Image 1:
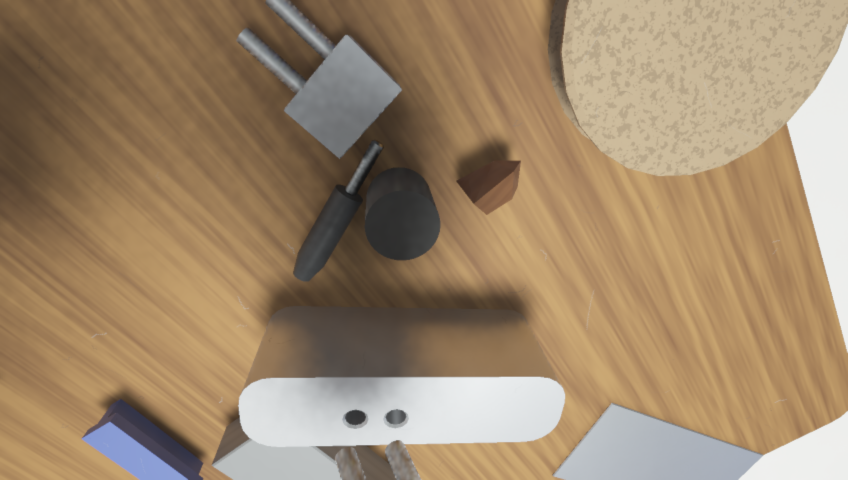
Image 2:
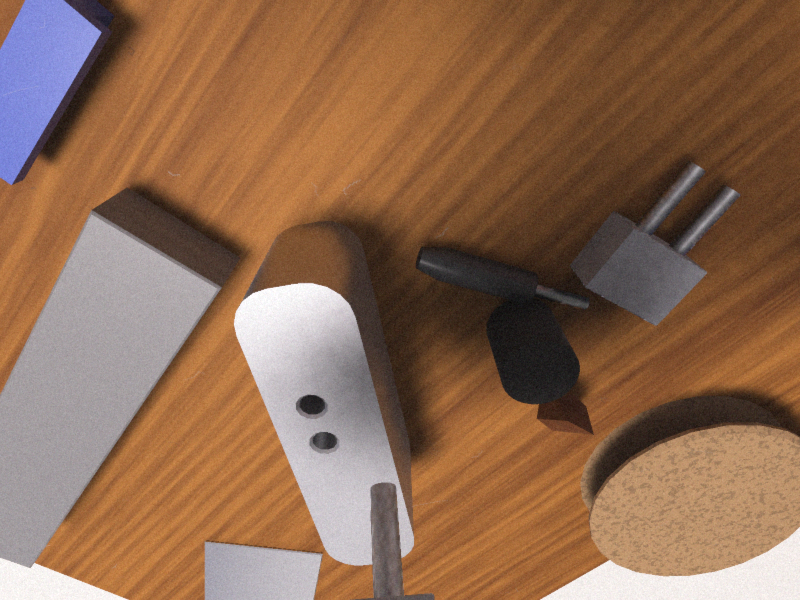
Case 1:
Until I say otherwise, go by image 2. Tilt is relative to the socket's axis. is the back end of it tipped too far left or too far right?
right
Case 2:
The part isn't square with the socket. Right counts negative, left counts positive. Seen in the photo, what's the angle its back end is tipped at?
-6°
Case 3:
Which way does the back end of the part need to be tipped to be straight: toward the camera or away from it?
The back end needs to be tipped toward the camera.
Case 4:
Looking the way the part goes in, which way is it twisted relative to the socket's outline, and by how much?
Clockwise, 12°
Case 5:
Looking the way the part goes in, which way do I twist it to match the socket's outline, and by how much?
Counterclockwise, 12°
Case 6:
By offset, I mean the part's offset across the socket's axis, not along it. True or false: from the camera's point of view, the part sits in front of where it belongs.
True
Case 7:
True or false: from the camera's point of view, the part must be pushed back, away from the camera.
True
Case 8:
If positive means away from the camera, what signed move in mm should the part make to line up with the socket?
+6.7 mm
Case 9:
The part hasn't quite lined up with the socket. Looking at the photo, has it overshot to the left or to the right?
It has overshot to the right.
